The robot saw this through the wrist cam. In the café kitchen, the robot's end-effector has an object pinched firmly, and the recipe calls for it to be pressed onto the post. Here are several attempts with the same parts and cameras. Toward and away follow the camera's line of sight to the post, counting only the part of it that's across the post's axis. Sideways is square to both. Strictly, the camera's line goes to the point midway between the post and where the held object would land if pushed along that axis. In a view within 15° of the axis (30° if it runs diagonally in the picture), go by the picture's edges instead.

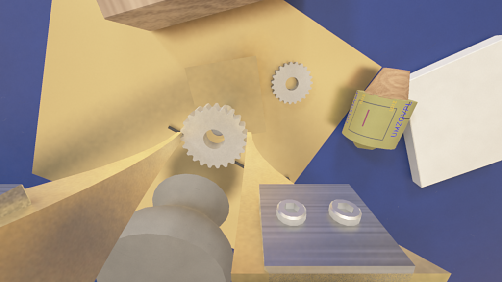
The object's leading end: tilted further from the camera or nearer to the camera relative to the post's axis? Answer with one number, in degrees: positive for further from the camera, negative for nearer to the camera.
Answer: 0

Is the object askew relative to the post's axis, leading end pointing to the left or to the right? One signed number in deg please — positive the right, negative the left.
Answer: 0
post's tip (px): [218, 129]

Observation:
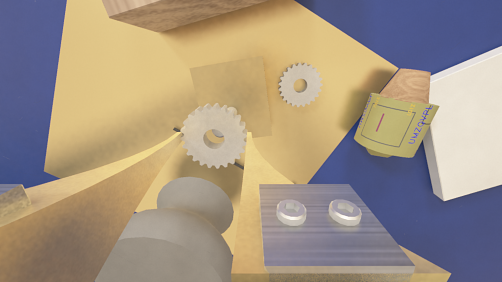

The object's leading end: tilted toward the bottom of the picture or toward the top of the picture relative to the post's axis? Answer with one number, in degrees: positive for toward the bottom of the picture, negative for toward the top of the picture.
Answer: 0

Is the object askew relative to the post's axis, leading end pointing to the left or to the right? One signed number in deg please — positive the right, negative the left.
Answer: -4
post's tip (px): [219, 130]

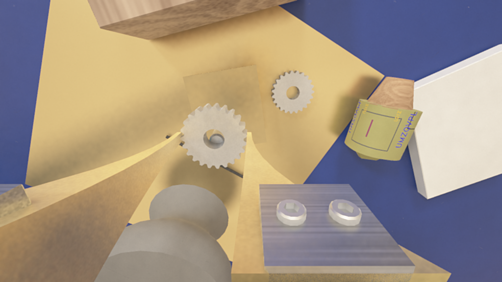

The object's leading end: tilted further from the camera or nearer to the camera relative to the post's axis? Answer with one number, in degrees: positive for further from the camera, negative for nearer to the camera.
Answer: 0

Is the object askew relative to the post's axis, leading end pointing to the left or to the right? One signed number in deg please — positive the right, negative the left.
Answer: 0
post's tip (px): [216, 141]

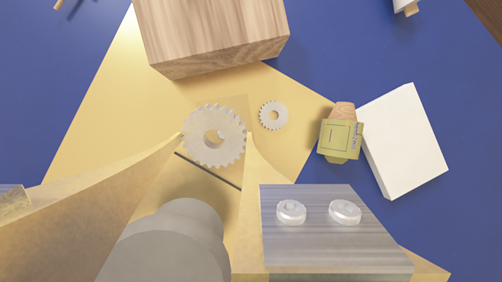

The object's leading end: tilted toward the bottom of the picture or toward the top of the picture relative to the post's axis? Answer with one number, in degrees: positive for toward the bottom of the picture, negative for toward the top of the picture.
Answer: -18

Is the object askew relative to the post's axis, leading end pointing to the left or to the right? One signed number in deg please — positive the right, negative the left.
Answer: 4
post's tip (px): [222, 134]
